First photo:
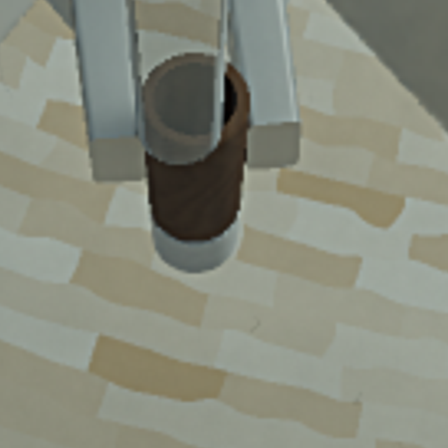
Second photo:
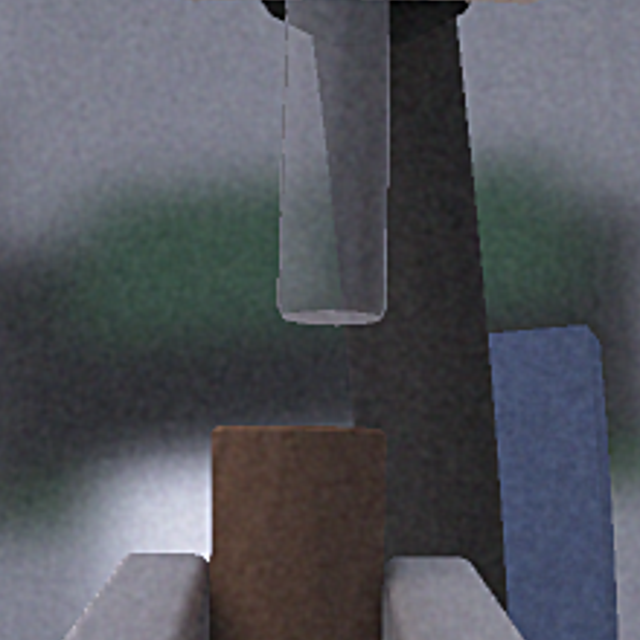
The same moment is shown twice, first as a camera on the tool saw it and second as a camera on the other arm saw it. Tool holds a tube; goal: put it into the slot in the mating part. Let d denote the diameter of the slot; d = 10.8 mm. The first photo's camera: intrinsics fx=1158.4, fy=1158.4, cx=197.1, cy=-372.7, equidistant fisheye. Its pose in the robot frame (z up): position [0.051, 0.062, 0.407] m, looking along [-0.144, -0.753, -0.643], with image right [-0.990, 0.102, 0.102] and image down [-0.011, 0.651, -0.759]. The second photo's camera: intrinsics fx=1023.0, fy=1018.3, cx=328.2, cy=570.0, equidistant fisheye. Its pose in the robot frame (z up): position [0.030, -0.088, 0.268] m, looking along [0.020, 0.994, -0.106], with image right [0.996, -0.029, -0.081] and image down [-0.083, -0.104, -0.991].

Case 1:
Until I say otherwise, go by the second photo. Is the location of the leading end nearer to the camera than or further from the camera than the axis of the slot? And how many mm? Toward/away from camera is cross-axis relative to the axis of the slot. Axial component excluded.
further, 9.2 mm
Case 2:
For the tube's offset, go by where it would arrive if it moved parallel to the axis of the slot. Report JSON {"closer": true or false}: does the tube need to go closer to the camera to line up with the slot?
{"closer": true}
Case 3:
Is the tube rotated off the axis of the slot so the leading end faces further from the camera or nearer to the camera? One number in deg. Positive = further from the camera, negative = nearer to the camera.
-1
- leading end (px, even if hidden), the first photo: [179, 130]
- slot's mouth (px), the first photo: [195, 98]
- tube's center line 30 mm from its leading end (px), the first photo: [177, 5]
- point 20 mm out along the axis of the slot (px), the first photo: [195, 23]
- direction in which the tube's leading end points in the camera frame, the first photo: [0.00, 0.75, 0.66]
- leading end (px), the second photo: [331, 318]
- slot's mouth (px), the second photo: [299, 428]
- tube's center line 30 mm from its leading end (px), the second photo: [337, 19]
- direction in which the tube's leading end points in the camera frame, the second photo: [-0.02, 1.00, 0.10]
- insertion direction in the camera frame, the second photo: [-0.02, 0.99, 0.11]
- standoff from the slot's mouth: 10.4 mm
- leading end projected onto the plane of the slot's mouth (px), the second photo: [329, 431]
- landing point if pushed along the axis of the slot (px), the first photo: [180, 164]
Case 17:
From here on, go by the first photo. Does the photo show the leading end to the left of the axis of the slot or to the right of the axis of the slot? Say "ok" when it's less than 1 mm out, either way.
left
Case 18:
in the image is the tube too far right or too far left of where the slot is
too far left
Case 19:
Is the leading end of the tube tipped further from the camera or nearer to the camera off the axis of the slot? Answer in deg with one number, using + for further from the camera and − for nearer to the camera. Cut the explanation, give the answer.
1
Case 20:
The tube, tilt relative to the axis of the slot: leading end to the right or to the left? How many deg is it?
0°
